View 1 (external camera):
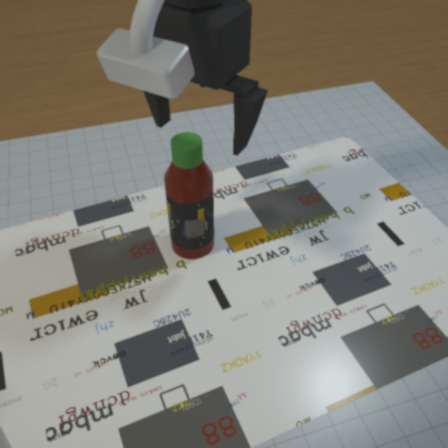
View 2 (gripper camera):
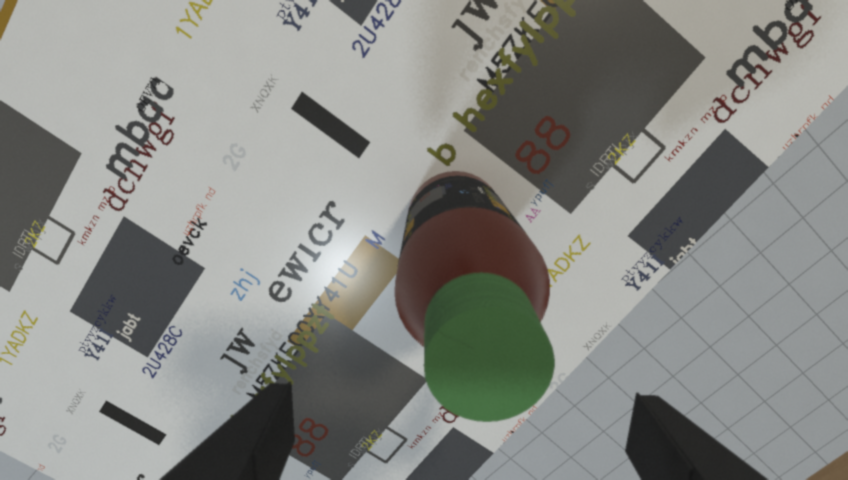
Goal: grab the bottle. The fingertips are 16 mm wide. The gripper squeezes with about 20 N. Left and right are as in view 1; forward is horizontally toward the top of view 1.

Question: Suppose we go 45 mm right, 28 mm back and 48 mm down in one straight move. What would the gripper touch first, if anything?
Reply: The bottle
